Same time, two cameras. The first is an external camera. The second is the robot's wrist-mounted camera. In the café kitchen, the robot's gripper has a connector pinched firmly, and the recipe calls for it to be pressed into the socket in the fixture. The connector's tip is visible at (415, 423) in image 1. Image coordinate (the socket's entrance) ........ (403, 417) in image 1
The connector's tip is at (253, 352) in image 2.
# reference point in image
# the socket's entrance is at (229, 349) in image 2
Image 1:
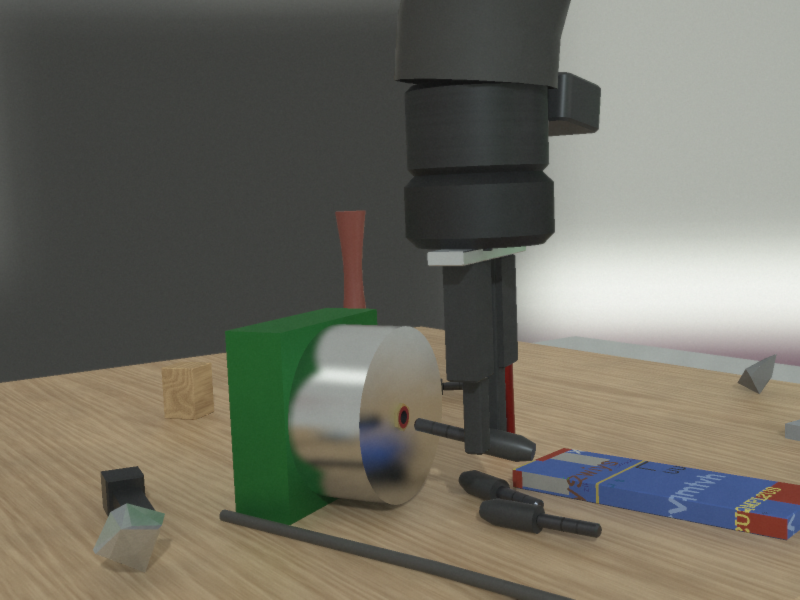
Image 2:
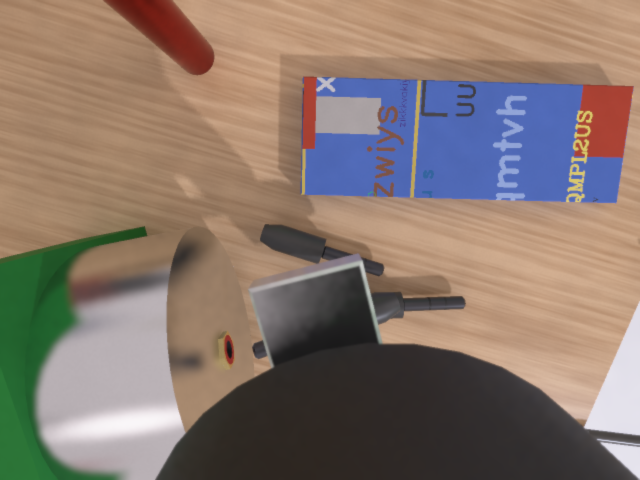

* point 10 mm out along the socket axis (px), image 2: (255, 344)
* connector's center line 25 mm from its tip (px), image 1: (464, 435)
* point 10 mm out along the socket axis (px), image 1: (421, 418)
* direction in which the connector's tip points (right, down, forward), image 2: [-0.94, 0.31, -0.13]
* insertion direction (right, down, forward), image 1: [-0.88, -0.02, 0.47]
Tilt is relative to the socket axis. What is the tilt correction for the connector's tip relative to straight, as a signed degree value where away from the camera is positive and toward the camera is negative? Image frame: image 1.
+8°
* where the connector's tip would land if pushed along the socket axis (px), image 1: (400, 422)
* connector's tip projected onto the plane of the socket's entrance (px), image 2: (232, 356)
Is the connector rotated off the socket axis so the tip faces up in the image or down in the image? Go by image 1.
up
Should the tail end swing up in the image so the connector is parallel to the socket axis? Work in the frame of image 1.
yes
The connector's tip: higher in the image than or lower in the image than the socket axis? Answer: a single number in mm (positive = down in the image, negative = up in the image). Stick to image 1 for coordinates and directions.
2.7
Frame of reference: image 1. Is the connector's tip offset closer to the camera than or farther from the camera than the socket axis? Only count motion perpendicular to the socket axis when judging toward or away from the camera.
closer
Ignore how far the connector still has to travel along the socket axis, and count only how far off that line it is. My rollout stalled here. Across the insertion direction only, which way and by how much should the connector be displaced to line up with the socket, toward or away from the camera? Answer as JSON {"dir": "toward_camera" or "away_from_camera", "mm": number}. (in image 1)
{"dir": "away_from_camera", "mm": 3.0}
